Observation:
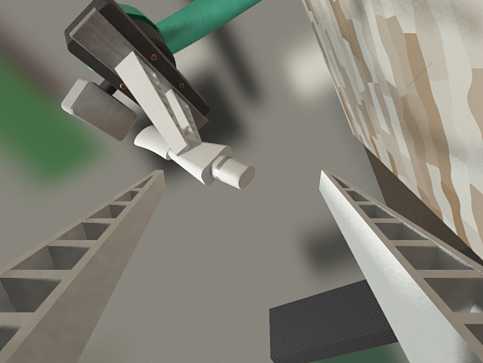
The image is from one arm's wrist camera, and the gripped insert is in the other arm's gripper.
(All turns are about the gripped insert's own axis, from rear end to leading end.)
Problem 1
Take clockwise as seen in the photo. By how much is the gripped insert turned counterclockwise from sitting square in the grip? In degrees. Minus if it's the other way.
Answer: -21

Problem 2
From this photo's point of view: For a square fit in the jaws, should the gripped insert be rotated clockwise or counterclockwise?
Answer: counterclockwise

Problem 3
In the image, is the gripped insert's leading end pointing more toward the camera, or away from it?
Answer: toward
